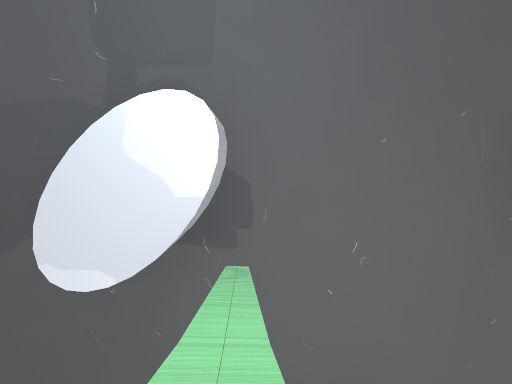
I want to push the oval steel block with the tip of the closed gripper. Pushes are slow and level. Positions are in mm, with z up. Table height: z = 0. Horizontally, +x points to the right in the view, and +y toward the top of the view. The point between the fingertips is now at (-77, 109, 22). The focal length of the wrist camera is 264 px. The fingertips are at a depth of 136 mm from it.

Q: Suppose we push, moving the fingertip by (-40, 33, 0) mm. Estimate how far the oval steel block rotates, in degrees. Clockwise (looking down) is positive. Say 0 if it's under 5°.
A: 0

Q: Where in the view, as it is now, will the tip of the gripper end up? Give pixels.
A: (156, 208)

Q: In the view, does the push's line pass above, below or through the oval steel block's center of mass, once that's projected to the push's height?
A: Through it

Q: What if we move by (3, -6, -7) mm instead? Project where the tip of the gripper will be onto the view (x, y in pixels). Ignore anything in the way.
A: (244, 276)

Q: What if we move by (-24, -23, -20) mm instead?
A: (201, 295)
